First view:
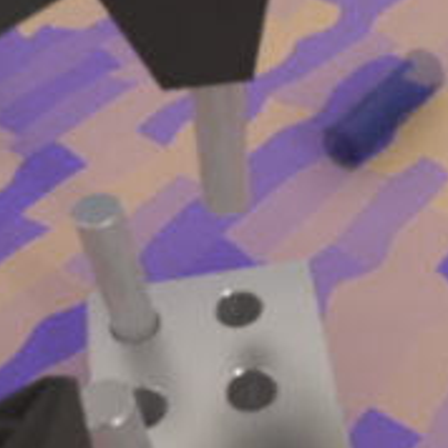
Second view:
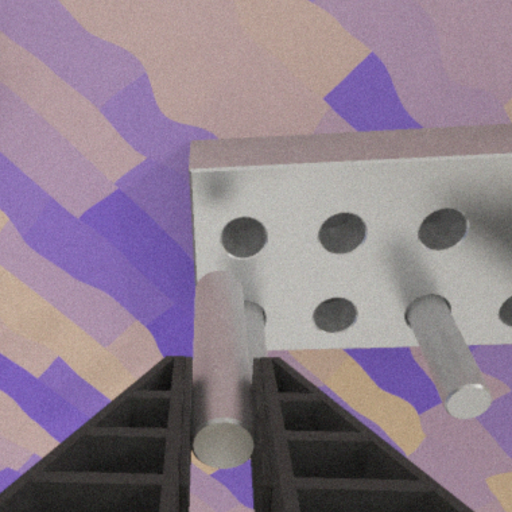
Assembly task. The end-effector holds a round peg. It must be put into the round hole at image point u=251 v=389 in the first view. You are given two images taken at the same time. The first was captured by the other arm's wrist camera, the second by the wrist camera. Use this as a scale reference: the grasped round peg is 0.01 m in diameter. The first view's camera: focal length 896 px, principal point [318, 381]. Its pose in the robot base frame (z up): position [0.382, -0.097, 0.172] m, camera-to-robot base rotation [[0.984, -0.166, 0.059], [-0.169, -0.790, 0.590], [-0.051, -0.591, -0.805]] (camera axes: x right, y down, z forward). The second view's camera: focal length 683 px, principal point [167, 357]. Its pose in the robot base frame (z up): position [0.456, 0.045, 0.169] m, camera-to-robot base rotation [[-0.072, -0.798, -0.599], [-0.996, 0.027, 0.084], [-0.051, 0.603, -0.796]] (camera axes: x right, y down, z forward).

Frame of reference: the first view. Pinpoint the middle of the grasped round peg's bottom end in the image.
[226, 201]
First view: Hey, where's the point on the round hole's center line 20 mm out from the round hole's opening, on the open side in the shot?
[239, 329]
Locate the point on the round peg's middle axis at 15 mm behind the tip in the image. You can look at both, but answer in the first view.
[221, 143]
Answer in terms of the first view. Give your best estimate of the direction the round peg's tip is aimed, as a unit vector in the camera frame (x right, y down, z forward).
[-0.02, 0.60, 0.80]
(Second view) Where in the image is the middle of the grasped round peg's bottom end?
[218, 291]
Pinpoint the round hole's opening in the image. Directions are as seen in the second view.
[342, 234]
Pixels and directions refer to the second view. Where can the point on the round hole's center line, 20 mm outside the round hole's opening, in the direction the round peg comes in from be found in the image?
[356, 277]
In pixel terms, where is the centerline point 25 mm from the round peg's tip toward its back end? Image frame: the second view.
[220, 355]
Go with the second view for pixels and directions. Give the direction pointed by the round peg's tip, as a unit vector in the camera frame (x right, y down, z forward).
[0.05, -0.54, 0.84]
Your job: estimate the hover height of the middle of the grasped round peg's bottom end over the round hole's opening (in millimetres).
26.2
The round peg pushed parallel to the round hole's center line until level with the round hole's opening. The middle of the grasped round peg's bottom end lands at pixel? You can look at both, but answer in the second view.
[217, 234]
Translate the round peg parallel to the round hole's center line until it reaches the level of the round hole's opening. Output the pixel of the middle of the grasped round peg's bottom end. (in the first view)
[241, 286]
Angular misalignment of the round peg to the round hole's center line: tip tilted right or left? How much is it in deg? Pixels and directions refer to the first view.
4.1° left
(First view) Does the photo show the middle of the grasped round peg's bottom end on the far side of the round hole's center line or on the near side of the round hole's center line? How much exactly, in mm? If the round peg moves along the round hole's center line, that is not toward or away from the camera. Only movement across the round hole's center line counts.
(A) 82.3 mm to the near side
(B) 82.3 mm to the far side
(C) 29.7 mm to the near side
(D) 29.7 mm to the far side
D
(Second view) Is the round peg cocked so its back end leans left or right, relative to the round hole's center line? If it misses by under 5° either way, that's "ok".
ok
